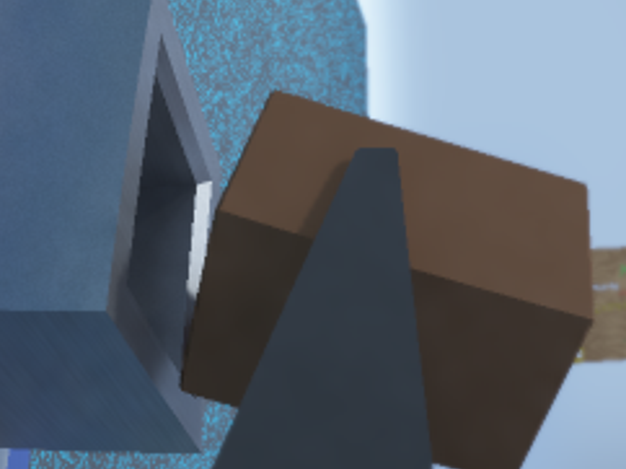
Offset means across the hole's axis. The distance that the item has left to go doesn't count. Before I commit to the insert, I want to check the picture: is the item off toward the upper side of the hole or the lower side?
It's off toward the lower side in the picture.
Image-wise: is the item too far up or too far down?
Too far down
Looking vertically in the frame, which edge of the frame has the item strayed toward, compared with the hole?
The bottom edge
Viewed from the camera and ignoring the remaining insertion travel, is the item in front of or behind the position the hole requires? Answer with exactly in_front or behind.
in_front
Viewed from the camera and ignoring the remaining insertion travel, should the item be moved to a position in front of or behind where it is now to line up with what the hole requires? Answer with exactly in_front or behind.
behind
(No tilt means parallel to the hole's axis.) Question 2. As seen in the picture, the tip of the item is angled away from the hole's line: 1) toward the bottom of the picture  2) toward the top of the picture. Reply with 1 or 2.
2
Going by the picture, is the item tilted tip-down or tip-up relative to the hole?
tip-up
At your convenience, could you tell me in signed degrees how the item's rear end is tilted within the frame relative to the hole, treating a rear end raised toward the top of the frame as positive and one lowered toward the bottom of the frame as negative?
-19°
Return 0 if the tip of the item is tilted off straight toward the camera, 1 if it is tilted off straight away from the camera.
0
